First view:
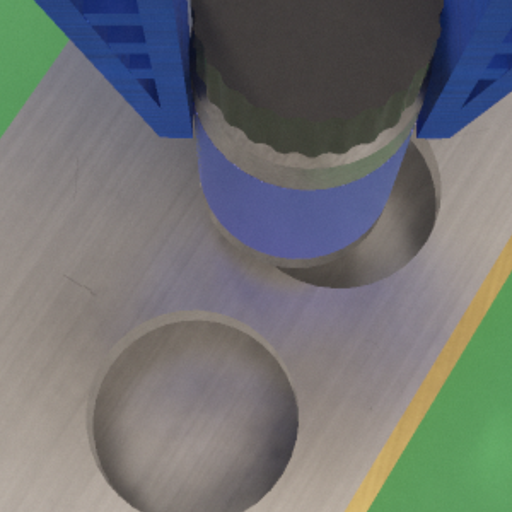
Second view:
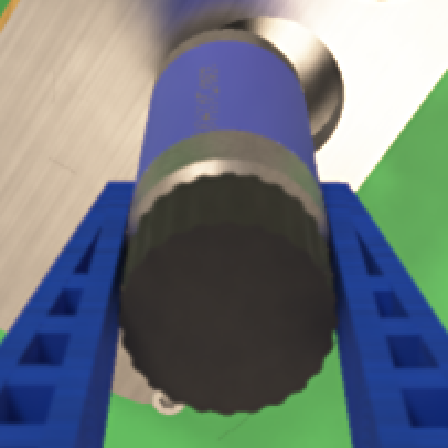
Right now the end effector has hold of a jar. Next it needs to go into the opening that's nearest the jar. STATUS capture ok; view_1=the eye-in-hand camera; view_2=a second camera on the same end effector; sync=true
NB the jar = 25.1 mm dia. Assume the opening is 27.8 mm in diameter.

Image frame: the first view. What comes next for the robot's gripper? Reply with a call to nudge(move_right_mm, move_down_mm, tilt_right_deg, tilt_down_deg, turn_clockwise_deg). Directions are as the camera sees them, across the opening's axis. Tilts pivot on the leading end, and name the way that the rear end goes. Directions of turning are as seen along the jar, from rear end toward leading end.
nudge(5.9, 0.6, -2, 0, 0)
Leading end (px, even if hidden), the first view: [294, 179]
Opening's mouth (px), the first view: [337, 187]
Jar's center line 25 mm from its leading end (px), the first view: [301, 125]
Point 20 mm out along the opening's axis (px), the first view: [343, 146]
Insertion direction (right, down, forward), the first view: [0.06, 0.29, 0.95]
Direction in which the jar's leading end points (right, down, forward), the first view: [0.03, 0.29, 0.96]
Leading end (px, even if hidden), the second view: [227, 97]
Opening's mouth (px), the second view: [262, 95]
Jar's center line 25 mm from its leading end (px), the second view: [227, 161]
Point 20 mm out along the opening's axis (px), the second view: [263, 144]
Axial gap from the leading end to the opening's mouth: 2.3 mm
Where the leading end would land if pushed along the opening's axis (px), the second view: [228, 92]
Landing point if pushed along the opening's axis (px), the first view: [294, 183]
